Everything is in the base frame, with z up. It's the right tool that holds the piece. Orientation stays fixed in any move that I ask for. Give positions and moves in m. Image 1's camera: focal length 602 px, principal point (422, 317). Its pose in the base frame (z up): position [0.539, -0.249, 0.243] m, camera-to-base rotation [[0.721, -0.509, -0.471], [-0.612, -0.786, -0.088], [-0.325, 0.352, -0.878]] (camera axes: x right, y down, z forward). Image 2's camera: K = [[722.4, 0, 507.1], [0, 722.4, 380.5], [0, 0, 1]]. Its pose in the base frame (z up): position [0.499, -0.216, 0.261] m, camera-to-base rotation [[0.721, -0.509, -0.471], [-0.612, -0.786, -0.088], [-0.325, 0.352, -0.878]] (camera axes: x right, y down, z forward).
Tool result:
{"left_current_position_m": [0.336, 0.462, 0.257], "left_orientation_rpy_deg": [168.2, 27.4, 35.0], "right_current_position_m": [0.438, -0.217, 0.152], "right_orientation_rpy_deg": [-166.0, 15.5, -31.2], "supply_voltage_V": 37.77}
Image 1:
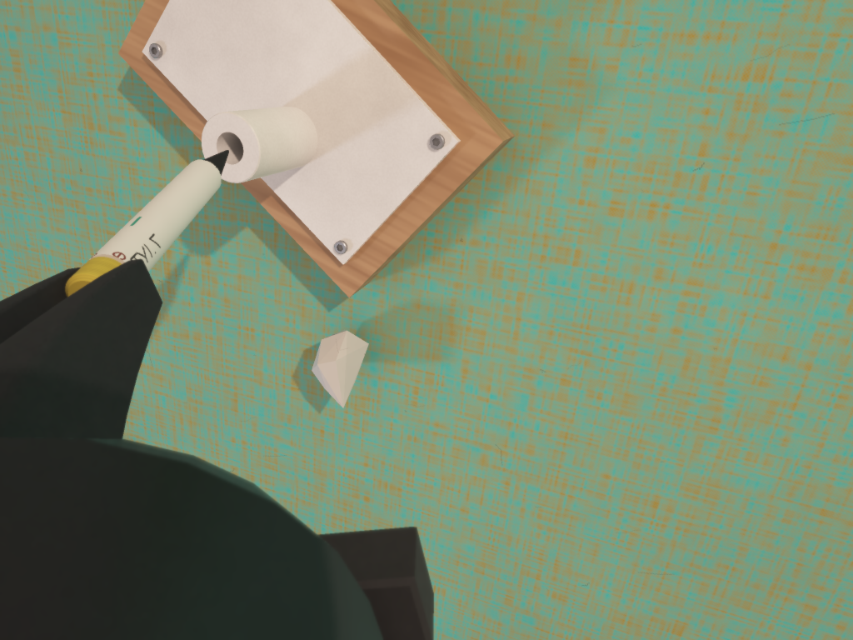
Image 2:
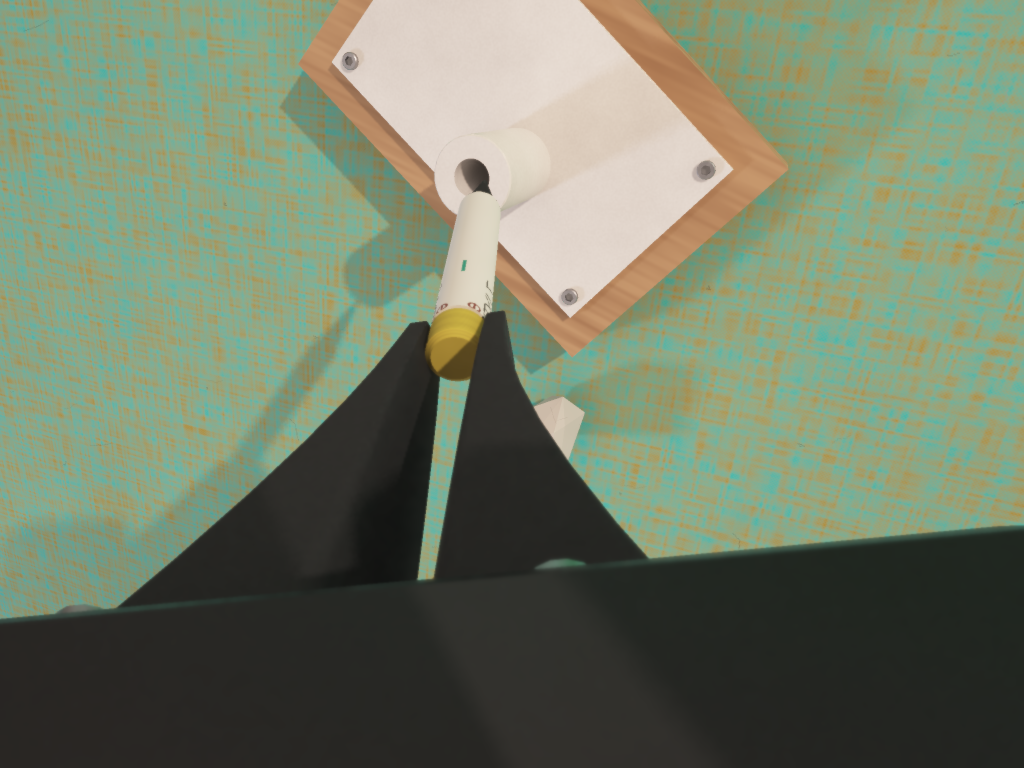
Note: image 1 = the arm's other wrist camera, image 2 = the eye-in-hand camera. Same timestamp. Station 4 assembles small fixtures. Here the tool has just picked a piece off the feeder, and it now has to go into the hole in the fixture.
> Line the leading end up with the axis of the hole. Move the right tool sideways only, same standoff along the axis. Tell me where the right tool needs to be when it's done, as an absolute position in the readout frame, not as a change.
[0.431, -0.212, 0.152]
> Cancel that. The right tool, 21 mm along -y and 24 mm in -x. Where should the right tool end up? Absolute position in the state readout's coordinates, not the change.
[0.414, -0.238, 0.152]
